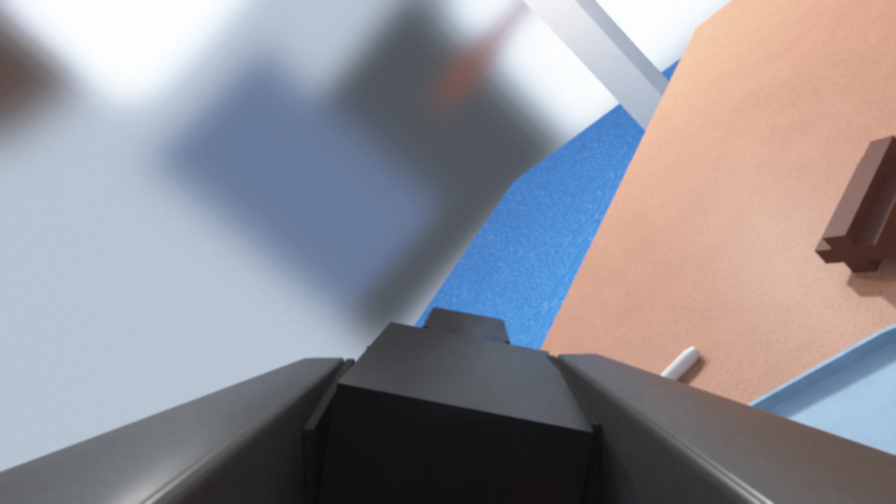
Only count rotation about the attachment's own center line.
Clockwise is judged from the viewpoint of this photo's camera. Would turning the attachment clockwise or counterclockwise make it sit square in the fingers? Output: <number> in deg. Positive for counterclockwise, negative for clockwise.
11
